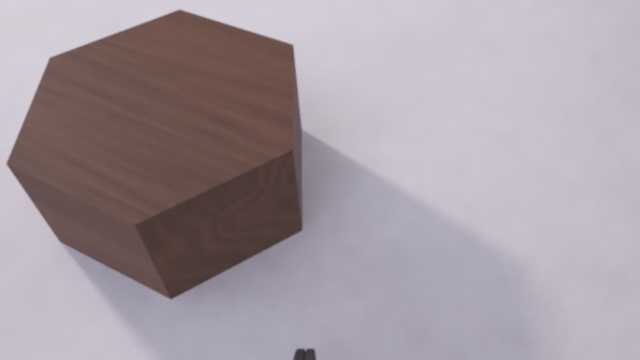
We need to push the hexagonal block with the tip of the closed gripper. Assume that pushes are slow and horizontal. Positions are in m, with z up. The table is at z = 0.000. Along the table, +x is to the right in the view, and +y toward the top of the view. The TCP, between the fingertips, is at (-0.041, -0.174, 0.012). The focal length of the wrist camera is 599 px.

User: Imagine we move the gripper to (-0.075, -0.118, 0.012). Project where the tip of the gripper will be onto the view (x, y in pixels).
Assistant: (194, 180)

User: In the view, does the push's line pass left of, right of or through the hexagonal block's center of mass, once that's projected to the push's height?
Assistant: Through it

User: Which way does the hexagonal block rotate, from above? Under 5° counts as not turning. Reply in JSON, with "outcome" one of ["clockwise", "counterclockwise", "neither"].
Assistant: {"outcome": "neither"}
